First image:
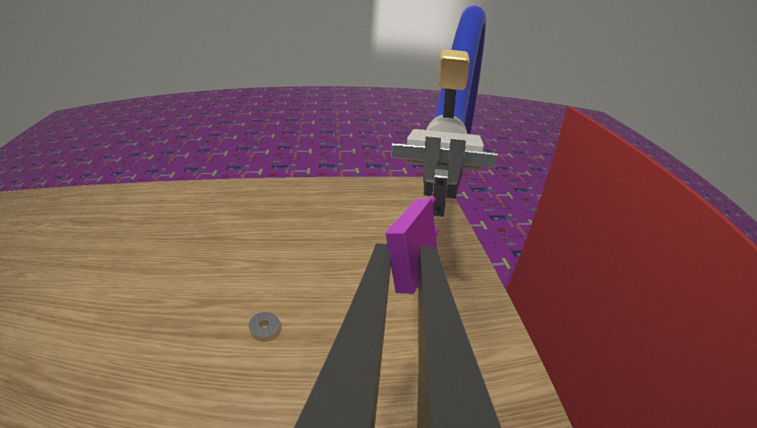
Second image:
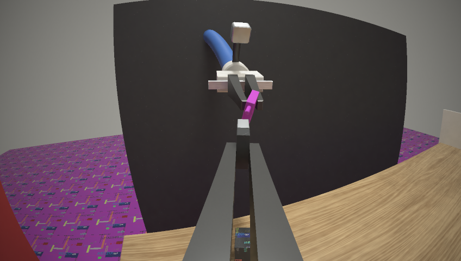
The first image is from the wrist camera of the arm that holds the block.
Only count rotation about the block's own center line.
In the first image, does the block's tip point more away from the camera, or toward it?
Away
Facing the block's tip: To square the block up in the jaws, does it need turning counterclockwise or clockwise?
Counterclockwise
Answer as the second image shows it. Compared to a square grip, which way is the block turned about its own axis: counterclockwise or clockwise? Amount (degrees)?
Clockwise, 12.2 degrees
